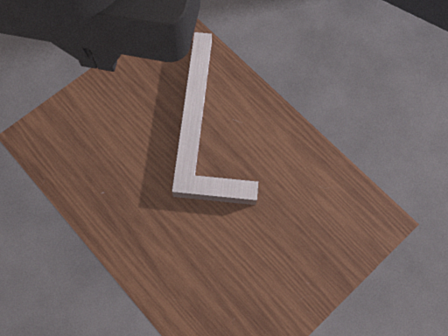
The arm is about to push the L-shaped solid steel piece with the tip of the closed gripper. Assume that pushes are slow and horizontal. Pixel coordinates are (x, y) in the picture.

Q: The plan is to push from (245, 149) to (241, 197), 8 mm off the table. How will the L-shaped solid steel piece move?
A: It slides, and turns clockwise by about 5° (seen from above).
